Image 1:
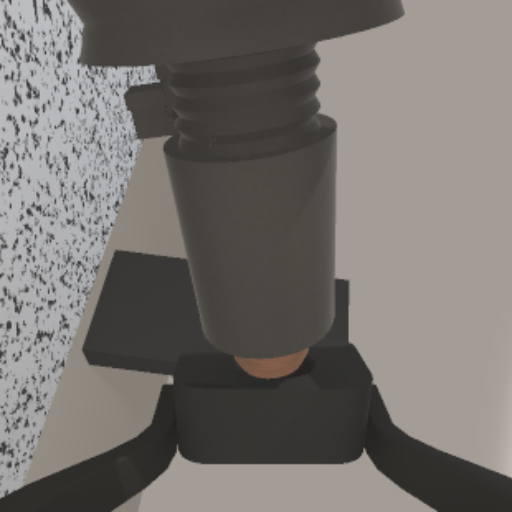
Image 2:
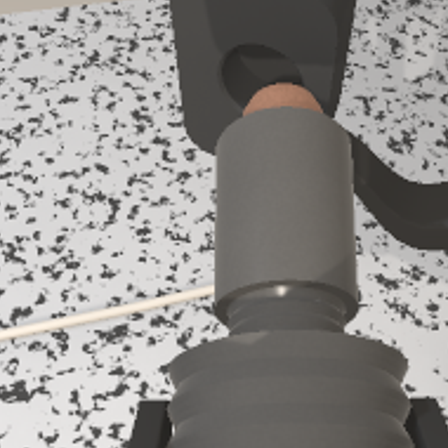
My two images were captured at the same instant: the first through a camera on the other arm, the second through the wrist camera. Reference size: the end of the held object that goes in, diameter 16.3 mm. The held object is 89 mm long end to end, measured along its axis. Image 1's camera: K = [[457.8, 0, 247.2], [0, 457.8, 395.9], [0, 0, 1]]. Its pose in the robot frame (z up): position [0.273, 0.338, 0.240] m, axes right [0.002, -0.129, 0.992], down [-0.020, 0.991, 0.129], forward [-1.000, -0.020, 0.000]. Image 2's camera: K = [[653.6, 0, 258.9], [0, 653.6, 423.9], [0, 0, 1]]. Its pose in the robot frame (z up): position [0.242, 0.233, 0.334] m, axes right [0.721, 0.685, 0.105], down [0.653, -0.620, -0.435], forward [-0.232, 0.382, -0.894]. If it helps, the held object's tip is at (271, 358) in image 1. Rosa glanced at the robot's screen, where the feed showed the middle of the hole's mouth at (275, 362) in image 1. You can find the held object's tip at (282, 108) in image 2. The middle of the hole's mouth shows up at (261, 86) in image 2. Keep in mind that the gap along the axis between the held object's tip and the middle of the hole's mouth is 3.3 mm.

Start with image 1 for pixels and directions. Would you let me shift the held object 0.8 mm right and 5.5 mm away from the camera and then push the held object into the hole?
Not yet. Tilt the held object's rear end 6° right and 17° away from the camera, pivoting on its leading end. Then make that move, and slide it straight in.
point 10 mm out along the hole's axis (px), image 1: (276, 321)
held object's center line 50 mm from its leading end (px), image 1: (244, 89)
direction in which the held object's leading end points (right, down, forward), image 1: [0.12, 0.72, 0.68]
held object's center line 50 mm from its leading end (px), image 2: (286, 341)
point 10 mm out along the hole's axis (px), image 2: (247, 122)
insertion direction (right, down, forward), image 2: [0.28, -0.90, 0.34]
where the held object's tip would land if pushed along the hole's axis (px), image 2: (286, 96)
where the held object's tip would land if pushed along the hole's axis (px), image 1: (271, 371)
